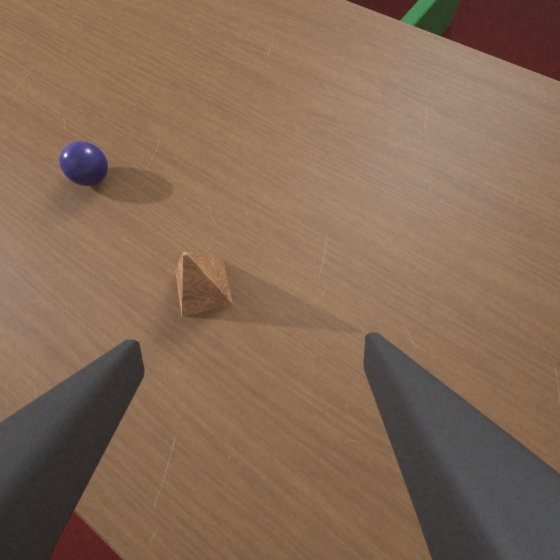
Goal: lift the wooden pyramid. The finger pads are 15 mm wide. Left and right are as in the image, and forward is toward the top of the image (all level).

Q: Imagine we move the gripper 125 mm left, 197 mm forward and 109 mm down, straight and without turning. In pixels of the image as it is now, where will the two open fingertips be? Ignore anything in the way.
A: (80, 151) and (168, 148)

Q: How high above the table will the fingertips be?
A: 16 mm

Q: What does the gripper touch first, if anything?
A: The ball
